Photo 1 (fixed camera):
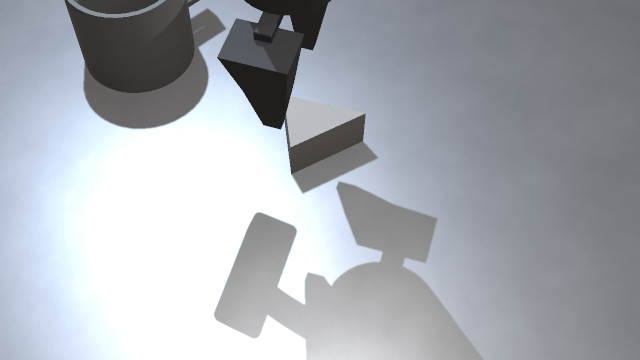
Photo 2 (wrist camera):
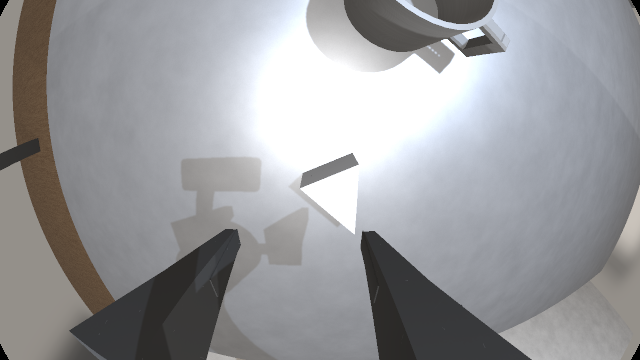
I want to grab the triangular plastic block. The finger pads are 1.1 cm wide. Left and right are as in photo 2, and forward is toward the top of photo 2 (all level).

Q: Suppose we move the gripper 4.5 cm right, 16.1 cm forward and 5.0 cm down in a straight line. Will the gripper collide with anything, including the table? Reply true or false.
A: true
